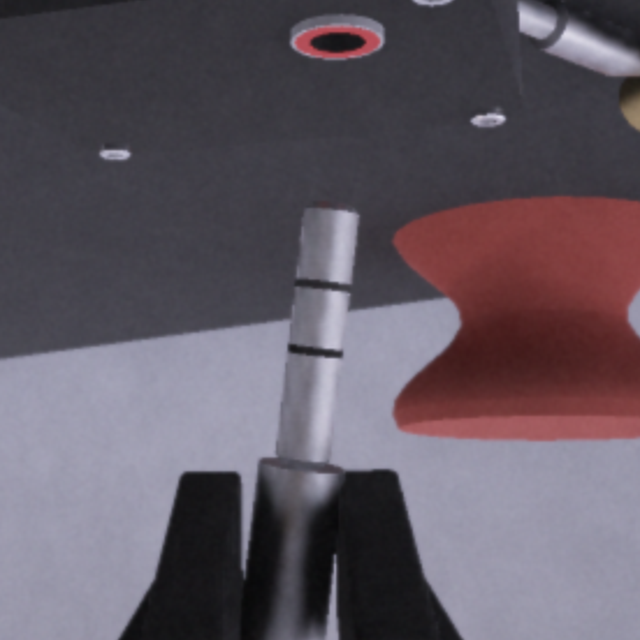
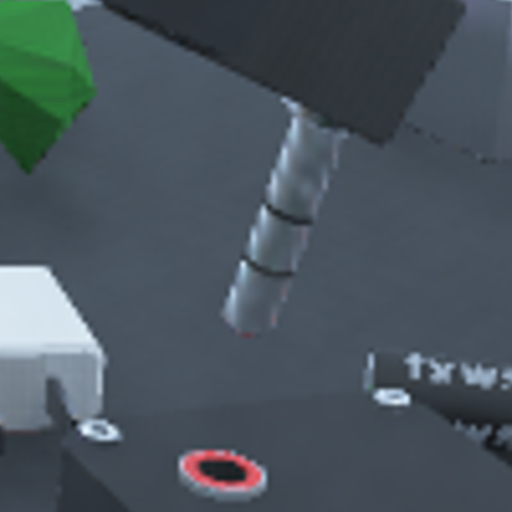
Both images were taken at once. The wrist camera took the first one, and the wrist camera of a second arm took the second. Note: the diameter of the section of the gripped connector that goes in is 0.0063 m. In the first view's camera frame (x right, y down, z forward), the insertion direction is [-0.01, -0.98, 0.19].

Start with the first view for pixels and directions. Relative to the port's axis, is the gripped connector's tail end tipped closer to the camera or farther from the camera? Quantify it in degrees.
7° farther
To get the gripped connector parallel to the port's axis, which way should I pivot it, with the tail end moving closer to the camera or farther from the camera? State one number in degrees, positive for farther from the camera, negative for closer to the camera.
-7
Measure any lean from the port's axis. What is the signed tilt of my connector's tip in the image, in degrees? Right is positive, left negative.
7°
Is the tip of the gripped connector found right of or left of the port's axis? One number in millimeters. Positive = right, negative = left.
-0.9
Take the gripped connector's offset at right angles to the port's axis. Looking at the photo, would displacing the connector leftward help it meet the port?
No
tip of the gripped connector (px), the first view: (332, 204)
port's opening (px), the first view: (337, 42)
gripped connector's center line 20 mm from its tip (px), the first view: (312, 377)
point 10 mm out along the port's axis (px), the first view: (338, 122)
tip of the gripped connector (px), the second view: (245, 328)
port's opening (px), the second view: (222, 470)
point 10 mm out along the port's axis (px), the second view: (236, 399)
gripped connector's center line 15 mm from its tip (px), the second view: (284, 222)
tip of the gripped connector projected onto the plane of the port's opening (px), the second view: (217, 473)
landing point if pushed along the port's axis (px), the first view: (330, 39)
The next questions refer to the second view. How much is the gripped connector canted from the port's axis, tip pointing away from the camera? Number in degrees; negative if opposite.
4
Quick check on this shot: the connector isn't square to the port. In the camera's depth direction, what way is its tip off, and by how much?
Away from the camera, 4°
